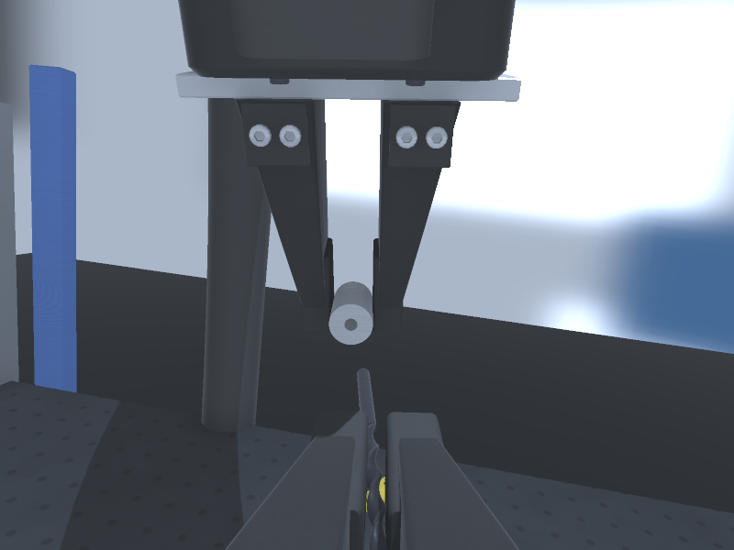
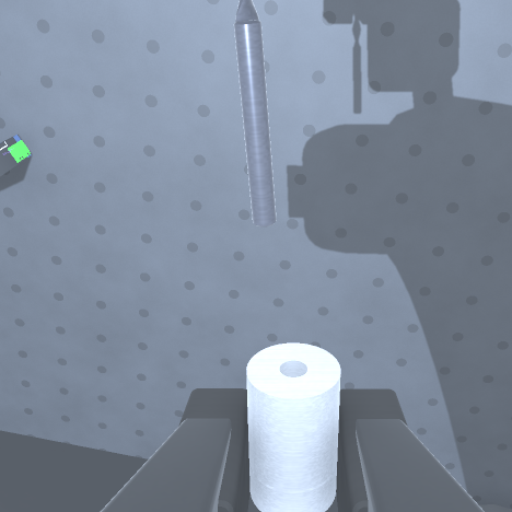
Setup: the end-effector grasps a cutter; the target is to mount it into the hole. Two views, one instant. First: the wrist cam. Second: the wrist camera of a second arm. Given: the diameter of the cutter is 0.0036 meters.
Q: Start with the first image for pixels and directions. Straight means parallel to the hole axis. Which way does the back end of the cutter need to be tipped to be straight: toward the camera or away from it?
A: The back end needs to be tipped away from the camera.
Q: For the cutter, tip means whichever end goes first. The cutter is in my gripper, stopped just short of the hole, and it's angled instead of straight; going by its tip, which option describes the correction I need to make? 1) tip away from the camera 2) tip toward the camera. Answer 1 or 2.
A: 2
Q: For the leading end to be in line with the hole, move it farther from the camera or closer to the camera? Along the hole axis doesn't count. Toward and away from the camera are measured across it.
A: closer
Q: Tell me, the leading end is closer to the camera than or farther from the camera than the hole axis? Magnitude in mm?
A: 5.4 mm farther
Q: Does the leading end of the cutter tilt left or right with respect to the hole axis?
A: left
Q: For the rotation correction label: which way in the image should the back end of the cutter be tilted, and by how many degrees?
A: Left, 3°
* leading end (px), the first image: x=363, y=373
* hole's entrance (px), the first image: x=350, y=324
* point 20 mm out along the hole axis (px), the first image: x=348, y=352
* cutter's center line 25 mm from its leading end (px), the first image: x=367, y=419
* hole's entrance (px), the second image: x=293, y=368
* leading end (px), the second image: x=264, y=223
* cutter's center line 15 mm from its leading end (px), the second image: x=256, y=124
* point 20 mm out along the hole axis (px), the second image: x=294, y=249
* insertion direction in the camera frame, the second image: [0.00, 0.94, 0.35]
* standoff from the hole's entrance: 21.8 mm
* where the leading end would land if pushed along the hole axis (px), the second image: x=266, y=348
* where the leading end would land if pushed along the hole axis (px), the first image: x=364, y=340
